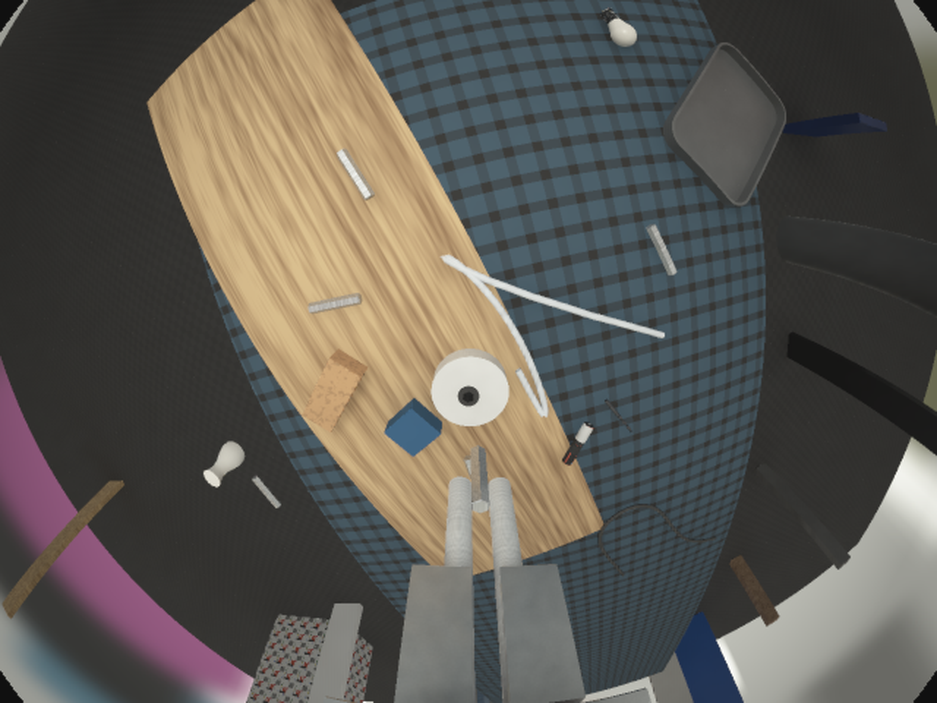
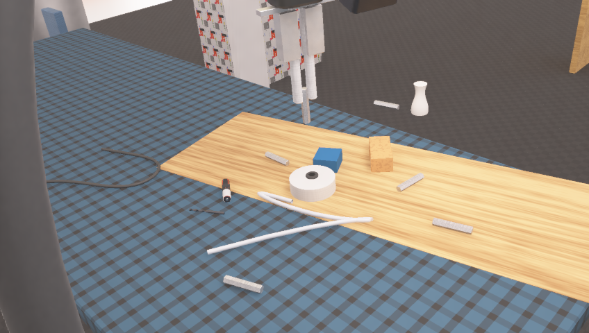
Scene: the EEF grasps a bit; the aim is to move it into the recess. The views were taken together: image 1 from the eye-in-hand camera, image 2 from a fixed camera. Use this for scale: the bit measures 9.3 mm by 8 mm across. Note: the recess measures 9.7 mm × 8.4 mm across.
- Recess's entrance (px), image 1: [468, 397]
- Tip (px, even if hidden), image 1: [477, 451]
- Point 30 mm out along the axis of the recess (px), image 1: [468, 417]
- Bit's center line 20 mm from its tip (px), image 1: [478, 474]
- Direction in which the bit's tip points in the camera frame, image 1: [0.00, -0.34, 0.94]
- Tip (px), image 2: [306, 122]
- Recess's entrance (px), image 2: [311, 174]
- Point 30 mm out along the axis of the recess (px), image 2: [310, 154]
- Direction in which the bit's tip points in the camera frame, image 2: [0.09, 0.85, 0.51]
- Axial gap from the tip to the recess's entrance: 80 mm
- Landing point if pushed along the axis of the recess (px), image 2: [311, 177]
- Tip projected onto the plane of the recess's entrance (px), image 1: [474, 389]
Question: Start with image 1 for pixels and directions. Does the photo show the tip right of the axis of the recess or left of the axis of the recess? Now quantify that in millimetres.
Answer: 5 mm right
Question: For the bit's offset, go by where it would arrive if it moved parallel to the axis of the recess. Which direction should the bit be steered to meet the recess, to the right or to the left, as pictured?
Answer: It should be steered to the left.
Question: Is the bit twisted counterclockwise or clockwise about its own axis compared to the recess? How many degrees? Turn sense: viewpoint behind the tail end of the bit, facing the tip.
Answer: Hard to tell from this view: somewhere between 15° clockwise and 17° counterclockwise. A closer look or another angle would help.
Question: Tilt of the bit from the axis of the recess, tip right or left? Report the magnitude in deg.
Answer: 0°
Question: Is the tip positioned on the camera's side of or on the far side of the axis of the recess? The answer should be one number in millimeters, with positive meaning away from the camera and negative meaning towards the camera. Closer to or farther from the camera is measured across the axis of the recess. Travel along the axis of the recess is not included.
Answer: -7
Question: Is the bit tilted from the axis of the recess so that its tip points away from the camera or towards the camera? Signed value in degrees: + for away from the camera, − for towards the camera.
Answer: 0
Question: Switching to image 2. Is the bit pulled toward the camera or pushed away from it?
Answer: pulled
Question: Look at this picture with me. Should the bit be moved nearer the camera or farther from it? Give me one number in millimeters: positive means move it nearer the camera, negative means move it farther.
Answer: -8 mm
